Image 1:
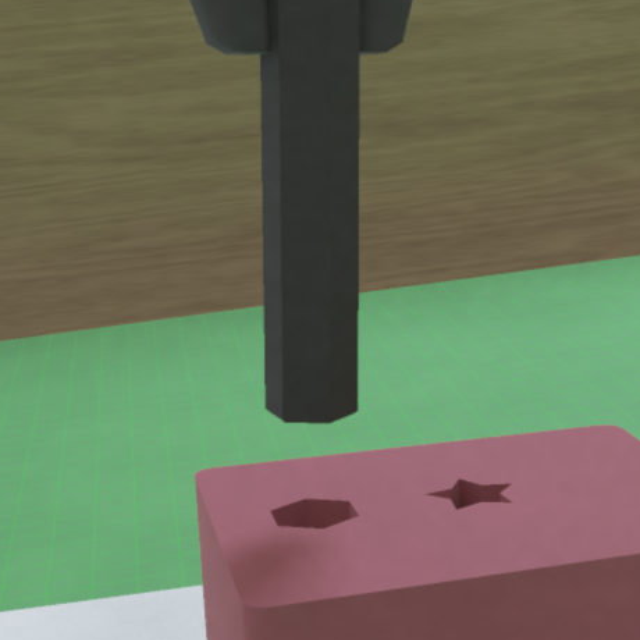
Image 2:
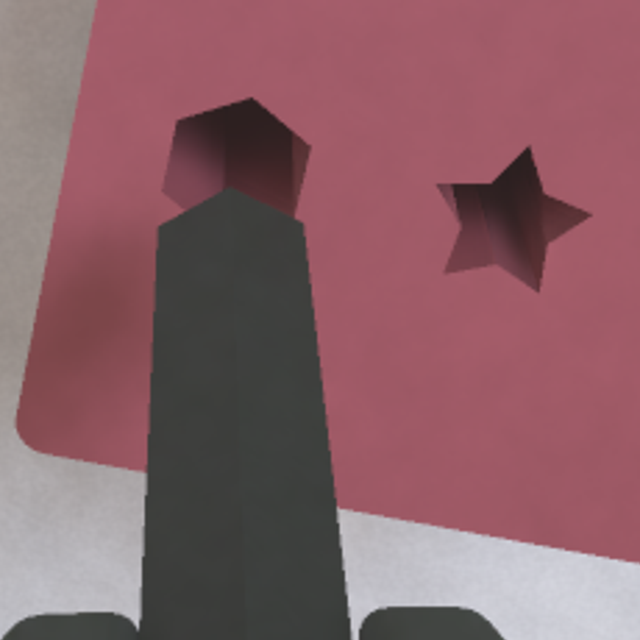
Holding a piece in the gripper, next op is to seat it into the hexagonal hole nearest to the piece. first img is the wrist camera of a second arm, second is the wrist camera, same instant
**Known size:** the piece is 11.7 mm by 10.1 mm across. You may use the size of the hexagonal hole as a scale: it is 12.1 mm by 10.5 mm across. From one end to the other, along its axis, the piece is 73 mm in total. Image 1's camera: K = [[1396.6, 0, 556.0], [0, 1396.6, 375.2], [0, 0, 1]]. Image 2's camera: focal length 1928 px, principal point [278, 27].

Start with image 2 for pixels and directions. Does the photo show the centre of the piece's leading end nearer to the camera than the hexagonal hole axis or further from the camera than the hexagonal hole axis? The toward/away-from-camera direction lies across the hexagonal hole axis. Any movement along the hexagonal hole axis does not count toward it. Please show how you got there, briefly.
Image 2: tip at [231, 260], hexagonal hole at [236, 169]
Image 1: tip at [311, 412], hexagonal hole at [314, 513]
Let g be the gap along the axis, d the offset away from image 2's camera, and s the offset to the right in image 2
s ≈ -0.1 mm
In image 2 it looks 6.4 mm out along the axis: 0.39 g + 0.92 d = 6.4
In image 1 it looks 12.7 mm out along the axis: 0.94 g - 0.32 d + 0.11 s = 12.7
Solving: g = 13.9 mm, d = 1.1 mm
Answer: Further

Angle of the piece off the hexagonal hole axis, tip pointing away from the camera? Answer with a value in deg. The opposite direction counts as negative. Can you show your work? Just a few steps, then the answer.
Tip at [231, 260]
30 mm back along its center line: [240, 508]
If it were straight, that would be at [220, 496]
The difference has a component of 10.9 px further from the camera
At about 15.71 px/mm, that's 10.9 / 15.71 = 0.7 mm
Its rear end leans asin(0.7 / 30) = 1° that way, so its tip points nearer to the camera
Answer: -1

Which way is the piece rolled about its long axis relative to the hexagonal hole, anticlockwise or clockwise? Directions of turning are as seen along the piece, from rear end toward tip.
Anticlockwise

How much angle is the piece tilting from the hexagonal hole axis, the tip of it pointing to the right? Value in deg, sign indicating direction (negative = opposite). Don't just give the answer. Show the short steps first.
Tip at [231, 260]
30 mm back along its center line: [240, 508]
If it were straight, that would be at [220, 496]
The difference has a component of 19.6 px to the right
At about 18.1 px/mm, that's 19.6 / 18.1 = 1.1 mm
Its rear end leans asin(1.1 / 30) = 2° that way, so its tip points to the left
Answer: -2

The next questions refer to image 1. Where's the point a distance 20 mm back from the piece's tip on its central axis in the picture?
[310, 256]

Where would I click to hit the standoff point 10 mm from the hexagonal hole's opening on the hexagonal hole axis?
[310, 439]

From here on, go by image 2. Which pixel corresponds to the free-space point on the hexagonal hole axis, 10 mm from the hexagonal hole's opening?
[233, 223]

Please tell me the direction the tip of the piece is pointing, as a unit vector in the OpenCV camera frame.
[-0.04, -0.34, 0.94]

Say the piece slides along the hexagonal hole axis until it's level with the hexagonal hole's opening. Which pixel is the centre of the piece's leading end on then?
[234, 181]

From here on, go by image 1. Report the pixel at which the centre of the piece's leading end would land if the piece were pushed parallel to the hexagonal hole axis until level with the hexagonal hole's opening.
[316, 515]

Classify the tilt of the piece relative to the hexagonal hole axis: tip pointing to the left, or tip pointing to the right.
Left

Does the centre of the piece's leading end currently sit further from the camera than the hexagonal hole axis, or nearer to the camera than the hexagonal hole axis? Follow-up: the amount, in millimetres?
Nearer, 1.0 mm

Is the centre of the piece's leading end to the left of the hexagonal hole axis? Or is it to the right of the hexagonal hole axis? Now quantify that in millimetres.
Right, 0.3 mm
